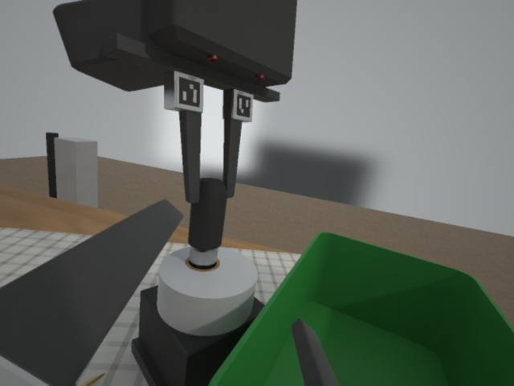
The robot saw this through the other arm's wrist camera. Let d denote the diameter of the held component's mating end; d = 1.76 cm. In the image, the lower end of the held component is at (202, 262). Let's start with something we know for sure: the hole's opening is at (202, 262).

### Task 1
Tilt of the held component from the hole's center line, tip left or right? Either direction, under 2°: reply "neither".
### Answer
neither
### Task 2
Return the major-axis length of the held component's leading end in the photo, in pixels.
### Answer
19
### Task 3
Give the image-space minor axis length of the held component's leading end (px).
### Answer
10
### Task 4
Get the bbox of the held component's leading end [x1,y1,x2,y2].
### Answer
[193, 257, 212, 267]
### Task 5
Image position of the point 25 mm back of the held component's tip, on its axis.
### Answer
(206, 226)
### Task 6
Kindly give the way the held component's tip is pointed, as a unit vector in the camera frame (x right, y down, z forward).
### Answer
[-0.14, 0.96, 0.25]
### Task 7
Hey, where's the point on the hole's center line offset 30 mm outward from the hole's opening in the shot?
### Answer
(207, 218)
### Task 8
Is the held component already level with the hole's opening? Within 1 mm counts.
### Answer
yes
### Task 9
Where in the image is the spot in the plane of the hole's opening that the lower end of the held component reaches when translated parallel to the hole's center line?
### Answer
(202, 262)
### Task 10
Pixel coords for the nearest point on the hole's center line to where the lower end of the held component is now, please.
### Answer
(202, 262)
